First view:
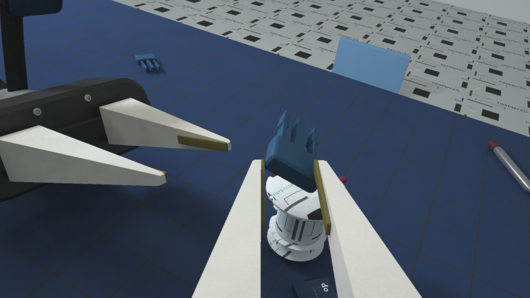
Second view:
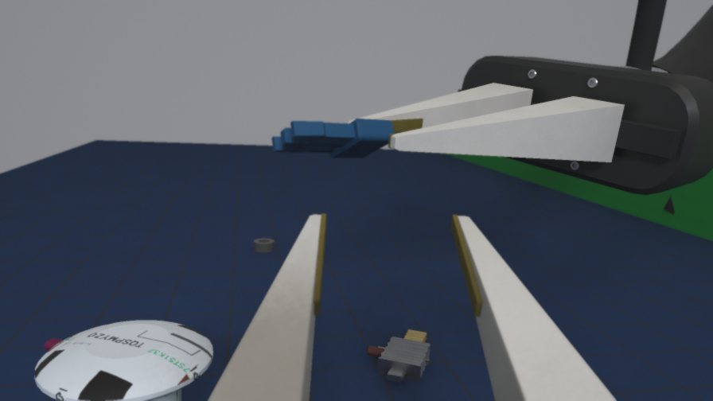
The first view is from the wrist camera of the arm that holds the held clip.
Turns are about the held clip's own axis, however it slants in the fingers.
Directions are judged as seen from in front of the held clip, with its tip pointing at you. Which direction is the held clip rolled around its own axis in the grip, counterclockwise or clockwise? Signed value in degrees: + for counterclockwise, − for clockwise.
30
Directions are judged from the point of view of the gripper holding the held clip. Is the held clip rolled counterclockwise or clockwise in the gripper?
clockwise
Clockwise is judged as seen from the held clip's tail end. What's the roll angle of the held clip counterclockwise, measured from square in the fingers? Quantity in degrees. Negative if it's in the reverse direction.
-30
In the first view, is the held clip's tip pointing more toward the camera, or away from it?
away
